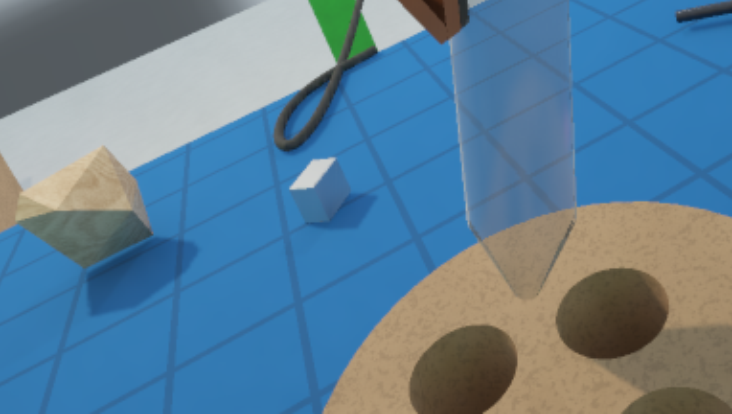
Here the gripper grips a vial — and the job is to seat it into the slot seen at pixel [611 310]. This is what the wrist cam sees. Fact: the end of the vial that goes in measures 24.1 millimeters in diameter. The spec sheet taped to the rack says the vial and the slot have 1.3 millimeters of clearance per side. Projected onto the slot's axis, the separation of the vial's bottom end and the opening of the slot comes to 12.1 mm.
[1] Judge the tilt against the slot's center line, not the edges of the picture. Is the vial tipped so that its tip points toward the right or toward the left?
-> Its tip points toward the left.

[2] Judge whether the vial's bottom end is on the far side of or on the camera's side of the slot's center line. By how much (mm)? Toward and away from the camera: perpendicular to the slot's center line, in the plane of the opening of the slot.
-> 2.1 mm to the far side

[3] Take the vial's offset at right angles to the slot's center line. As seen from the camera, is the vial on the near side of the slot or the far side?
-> far

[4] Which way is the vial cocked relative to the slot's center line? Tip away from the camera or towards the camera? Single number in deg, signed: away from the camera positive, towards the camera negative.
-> 6

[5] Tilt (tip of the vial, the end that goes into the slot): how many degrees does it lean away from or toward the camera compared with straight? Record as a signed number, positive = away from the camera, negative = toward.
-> 6°
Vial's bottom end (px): (526, 290)
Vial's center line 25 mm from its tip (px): (520, 200)
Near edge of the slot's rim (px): (631, 353)
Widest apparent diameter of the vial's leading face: 26 px
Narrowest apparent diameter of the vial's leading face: 20 px
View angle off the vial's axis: 45°
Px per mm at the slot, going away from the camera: 3.3
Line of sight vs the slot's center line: 47°
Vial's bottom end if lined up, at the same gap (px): (595, 269)
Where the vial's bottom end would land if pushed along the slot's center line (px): (543, 330)
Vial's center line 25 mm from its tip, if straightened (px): (490, 201)
